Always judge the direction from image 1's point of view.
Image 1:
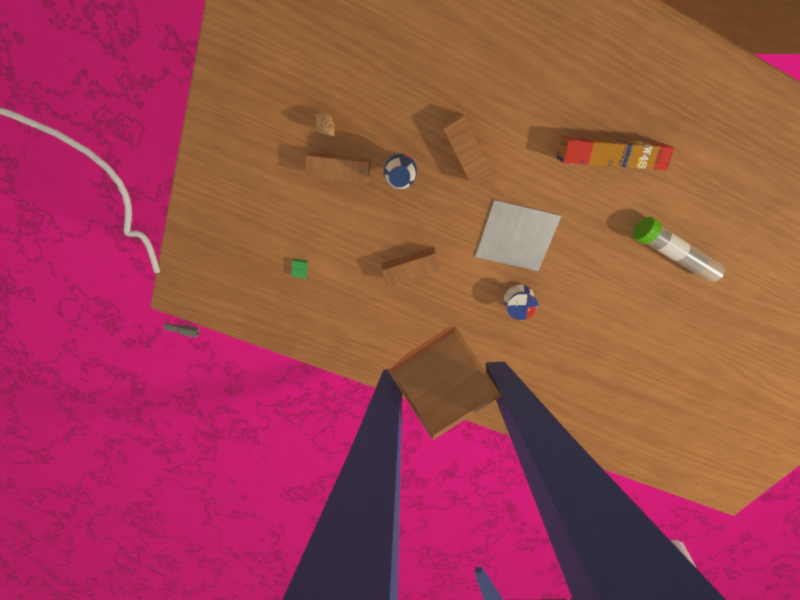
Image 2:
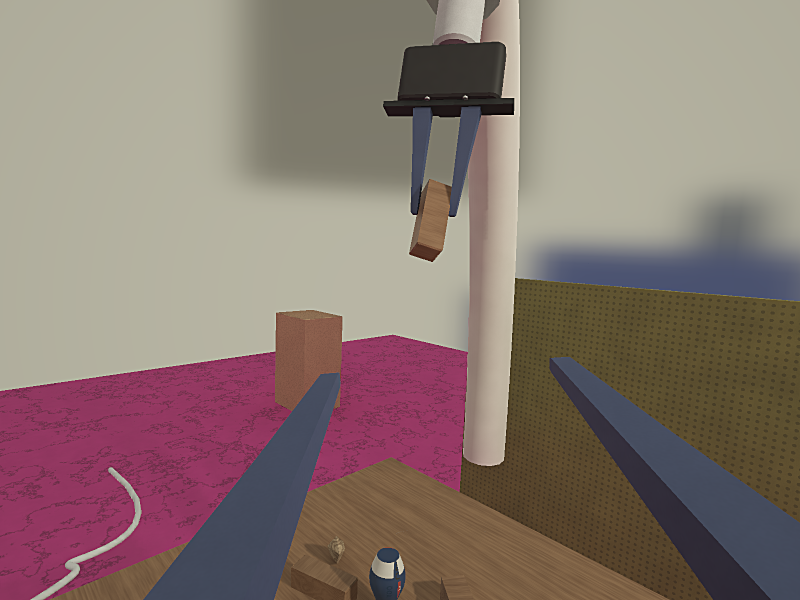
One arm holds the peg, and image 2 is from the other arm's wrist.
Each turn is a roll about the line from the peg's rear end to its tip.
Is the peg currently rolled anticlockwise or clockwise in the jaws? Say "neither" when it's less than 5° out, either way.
Anticlockwise
